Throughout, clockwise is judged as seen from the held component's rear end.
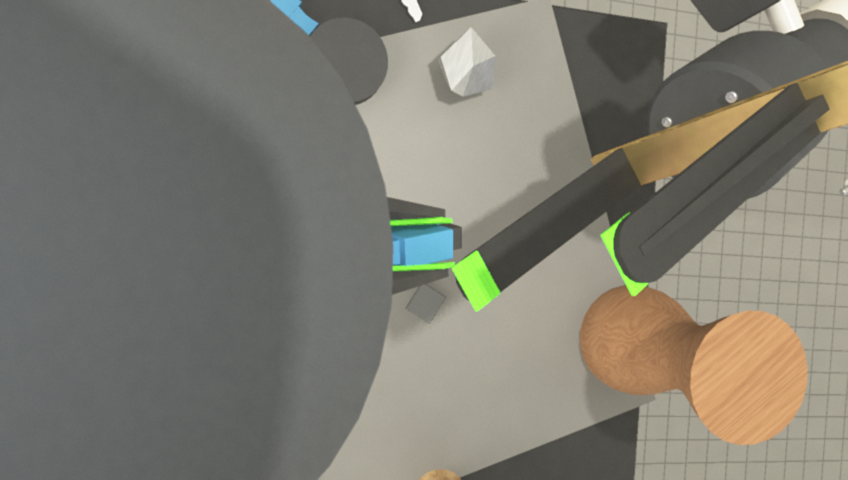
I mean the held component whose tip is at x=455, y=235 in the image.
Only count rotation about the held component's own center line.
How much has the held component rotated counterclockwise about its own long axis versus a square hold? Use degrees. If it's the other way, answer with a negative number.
-14
